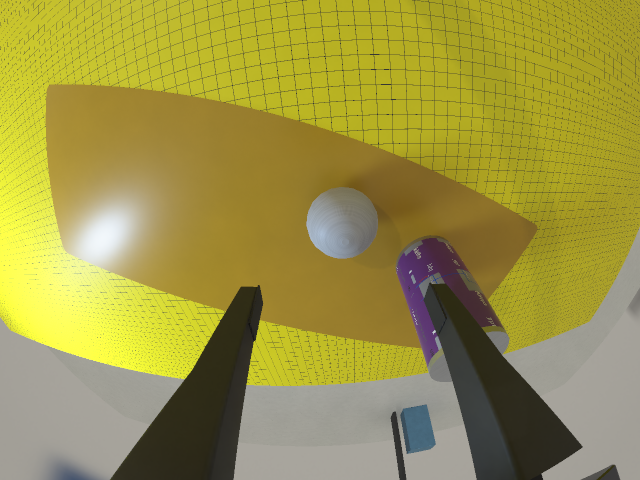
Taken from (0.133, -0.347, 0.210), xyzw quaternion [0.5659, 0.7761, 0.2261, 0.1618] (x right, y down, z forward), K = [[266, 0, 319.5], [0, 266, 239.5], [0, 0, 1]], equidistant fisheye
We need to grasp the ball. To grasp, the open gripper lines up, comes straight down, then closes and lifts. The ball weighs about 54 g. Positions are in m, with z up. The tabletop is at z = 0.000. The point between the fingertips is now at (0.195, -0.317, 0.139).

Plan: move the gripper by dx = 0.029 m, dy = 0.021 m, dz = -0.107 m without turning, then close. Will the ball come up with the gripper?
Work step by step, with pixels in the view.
Open fingertips: (304, 229) and (385, 229)
Their height above the table: 0.032 m
Way in: clear.
The fingers overlap it by 0.024 m from their tips.
Width at the pads: 0.053 m
Once gripped, the pads press on it about 10° from head-on.
Weight: about 54 g
Center of mass: (342, 222), 0.004 m horizontally from the middle of where it's gripped
The pads can hold that.
Answer: Yes.
